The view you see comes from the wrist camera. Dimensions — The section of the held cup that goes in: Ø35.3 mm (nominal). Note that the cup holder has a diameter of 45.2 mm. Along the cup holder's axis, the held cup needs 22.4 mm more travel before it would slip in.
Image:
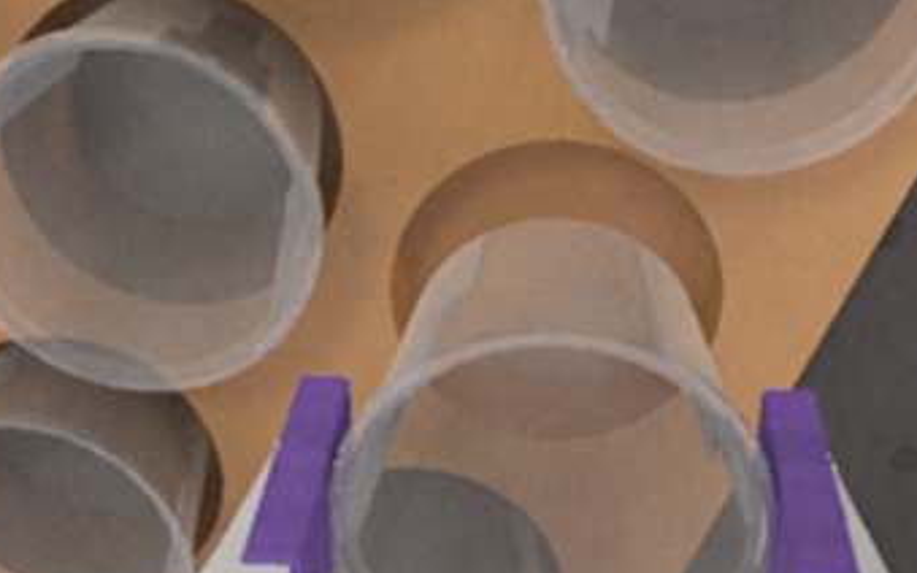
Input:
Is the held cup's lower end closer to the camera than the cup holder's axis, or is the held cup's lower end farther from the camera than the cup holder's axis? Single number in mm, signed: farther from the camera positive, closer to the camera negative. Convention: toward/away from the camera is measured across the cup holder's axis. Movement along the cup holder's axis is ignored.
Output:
-4.0
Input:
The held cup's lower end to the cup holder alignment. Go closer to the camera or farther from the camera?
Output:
Farther
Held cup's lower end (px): x=553, y=351
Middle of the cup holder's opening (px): x=555, y=298
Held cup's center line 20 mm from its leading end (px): x=551, y=436
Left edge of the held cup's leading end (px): x=410, y=347
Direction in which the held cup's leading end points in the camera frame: [0.05, -0.54, 0.84]
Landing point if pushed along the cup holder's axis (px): x=556, y=271
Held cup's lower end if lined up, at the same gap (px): x=552, y=379
